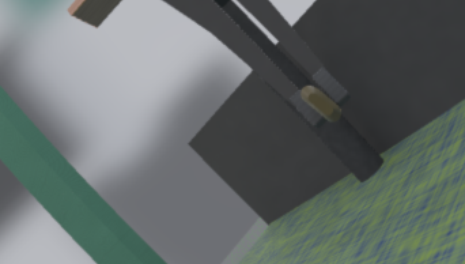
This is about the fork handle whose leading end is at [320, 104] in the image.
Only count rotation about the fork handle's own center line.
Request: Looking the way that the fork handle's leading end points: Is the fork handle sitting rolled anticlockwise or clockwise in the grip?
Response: Clockwise
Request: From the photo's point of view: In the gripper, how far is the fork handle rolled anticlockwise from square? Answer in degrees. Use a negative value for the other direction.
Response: 7
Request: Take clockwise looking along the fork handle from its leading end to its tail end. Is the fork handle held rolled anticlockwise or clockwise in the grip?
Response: Anticlockwise
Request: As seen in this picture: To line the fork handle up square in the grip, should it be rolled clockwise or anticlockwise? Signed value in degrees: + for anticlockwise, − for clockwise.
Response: -7
